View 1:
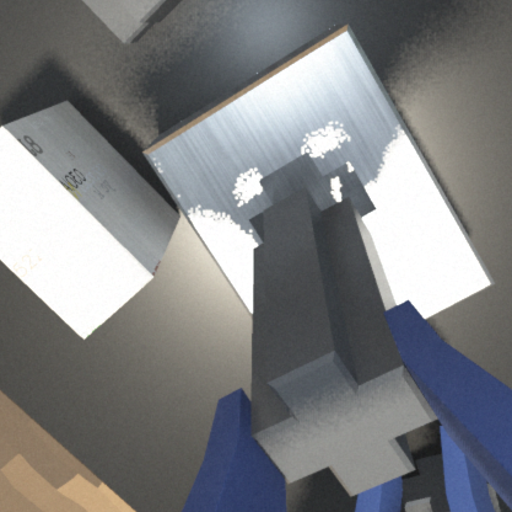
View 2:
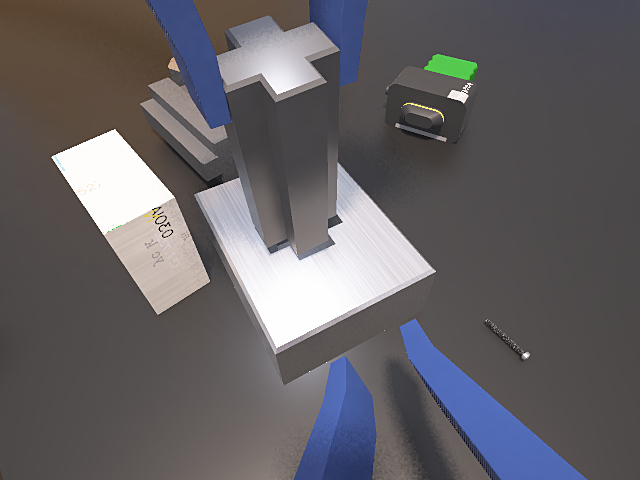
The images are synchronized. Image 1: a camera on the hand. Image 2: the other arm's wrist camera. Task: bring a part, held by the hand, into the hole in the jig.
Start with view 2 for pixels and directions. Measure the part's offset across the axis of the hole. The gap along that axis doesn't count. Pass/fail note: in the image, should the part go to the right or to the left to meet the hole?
To the right

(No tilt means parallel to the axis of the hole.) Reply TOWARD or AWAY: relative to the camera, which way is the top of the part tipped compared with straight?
TOWARD

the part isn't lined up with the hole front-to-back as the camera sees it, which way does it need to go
back, away from the camera
